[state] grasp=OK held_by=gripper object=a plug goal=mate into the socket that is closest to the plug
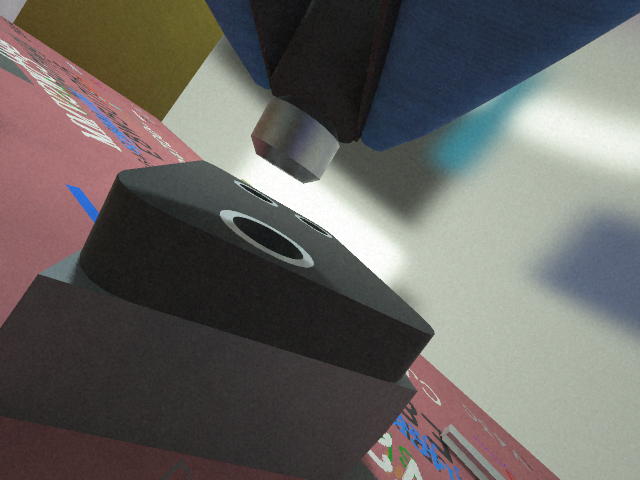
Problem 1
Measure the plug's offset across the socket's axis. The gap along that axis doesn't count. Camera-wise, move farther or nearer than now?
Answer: Nearer
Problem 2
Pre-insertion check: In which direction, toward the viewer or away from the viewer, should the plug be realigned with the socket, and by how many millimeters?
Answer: Toward the viewer, 2.0 mm
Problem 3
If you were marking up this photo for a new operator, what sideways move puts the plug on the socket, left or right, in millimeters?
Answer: Right, 5.8 mm
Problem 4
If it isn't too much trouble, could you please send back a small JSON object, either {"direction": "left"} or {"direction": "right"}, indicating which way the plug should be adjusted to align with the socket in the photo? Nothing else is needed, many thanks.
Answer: {"direction": "right"}
